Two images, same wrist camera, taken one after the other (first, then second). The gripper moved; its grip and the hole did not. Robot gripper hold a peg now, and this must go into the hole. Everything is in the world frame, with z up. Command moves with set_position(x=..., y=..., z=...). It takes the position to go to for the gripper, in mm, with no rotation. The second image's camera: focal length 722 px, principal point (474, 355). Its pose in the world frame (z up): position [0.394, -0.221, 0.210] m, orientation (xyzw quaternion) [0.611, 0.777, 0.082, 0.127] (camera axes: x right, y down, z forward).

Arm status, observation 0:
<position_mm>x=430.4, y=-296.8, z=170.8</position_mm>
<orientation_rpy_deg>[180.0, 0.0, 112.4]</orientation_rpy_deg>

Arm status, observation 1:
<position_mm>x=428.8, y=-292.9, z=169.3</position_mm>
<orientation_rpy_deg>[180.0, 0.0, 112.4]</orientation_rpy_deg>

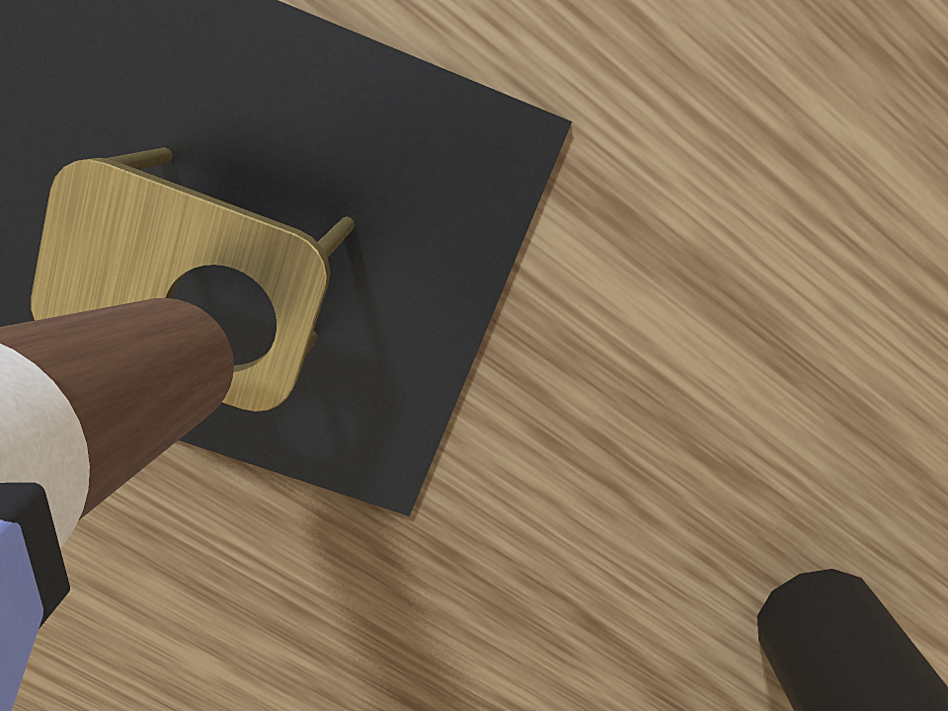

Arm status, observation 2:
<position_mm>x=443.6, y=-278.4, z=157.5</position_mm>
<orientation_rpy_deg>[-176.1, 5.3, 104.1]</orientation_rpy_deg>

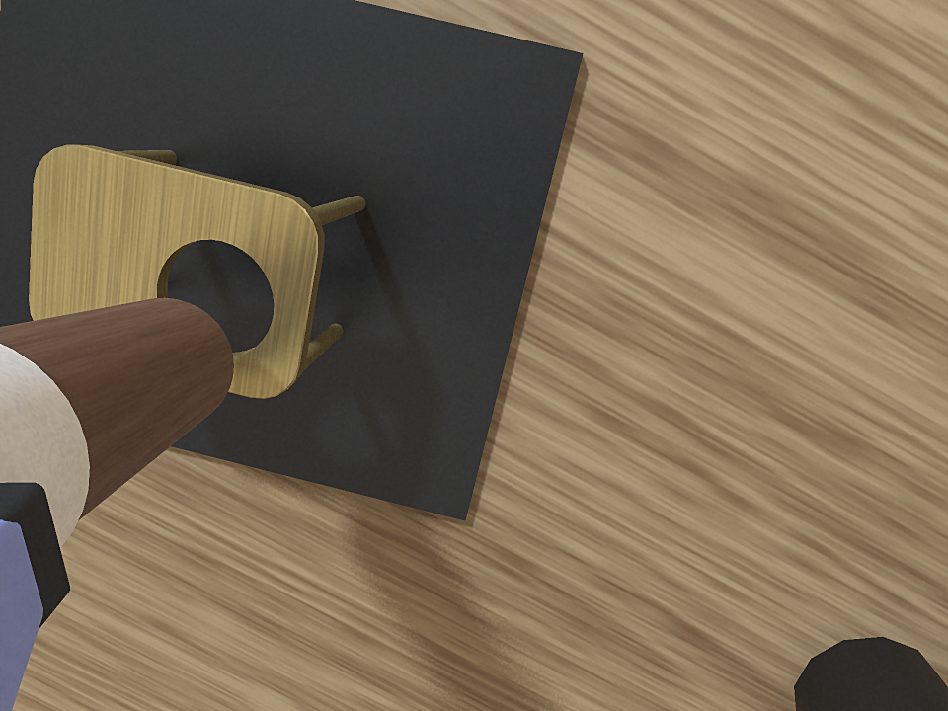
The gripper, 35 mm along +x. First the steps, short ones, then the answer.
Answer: Now at x=443.6, y=-278.4, z=157.5
Move by x=35.0, y=0.0, z=0.0
x: 443.6 + 35.0 = 478.6
y: -278.4 + 0.0 = -278.4
z: 157.5 + 0.0 = 157.5
Answer: set_position(x=478.6, y=-278.4, z=157.5)

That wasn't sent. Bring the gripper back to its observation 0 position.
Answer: set_position(x=430.4, y=-296.8, z=170.8)
